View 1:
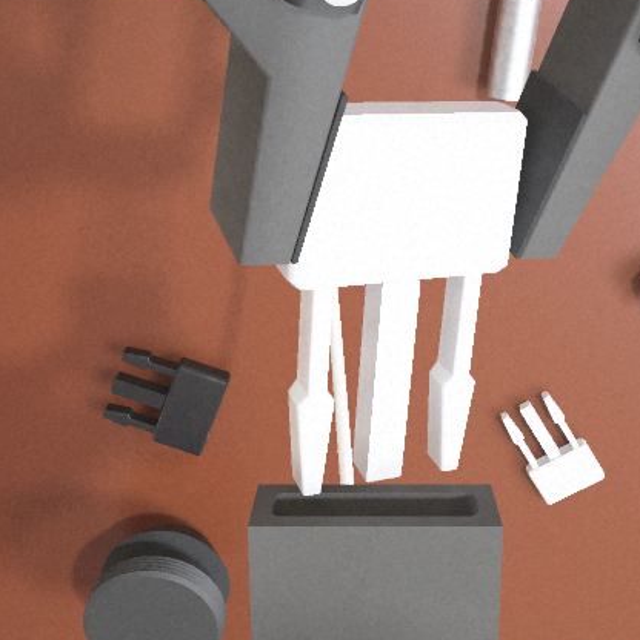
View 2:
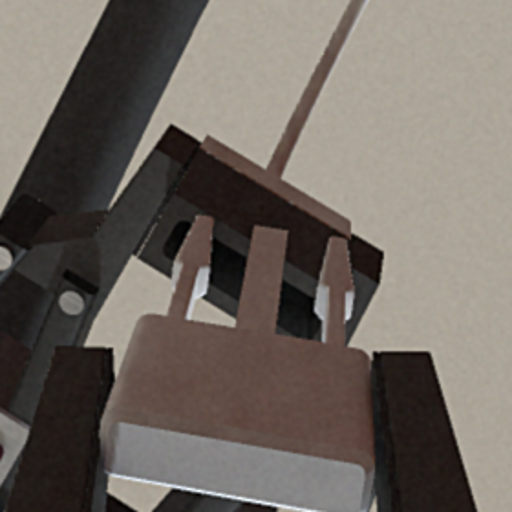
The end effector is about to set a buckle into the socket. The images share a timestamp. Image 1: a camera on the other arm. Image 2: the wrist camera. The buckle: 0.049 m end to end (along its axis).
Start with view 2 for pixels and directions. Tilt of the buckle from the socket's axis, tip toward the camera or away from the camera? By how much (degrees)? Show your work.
If it were straight, the buckle would be seen about 18° from end-on
It's seen about 27° from end-on
Its back end leans 27 - 18 = 9° away from the camera, so its tip points toward the camera
Answer: Toward, 9°
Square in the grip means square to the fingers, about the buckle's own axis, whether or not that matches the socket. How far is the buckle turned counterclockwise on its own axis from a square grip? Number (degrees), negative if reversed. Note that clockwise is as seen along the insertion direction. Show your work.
Across its tip, its midline runs from (195, 230) to (344, 254)
Square in the fingers, that would run from (194, 238) to (344, 247)
So it's rolled about 6° clockwise
Answer: -6
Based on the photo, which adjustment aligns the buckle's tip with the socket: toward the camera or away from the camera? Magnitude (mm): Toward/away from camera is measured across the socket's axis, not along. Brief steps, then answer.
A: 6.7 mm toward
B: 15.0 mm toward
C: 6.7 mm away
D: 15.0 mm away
View 2: tip at (269, 242), socket at (244, 280)
View 1: tip at (376, 471), socket at (374, 504)
Let g be the gap along the axis, d the offset away from view 2's camera, and s the offset to the right in view 2
s ≈ 2.4 mm
In view 2 it looks -6.0 mm out along the axis: 0.34 g + 0.94 d - 0.02 s = -6.0
In view 1 it looks 4.3 mm out along the axis: 0.89 g - 0.44 d + 0.14 s = 4.3
Solving: g = 1.1 mm, d = -6.7 mm
Answer: C
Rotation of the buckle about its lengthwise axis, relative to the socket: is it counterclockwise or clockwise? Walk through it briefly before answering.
Across its tip, its midline runs from (195, 230) to (344, 254)
Matched to the socket, that would run from (203, 205) to (334, 280)
So it's rolled about 22° counterclockwise
Answer: Counterclockwise
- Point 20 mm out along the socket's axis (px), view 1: (375, 355)
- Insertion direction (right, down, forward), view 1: [0.00, 0.97, 0.24]
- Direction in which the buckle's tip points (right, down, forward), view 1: [-0.07, 0.92, 0.38]
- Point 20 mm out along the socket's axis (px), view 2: (231, 333)
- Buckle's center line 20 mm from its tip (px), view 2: (257, 315)
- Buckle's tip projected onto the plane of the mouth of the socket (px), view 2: (269, 240)
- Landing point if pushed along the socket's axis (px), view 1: (376, 479)
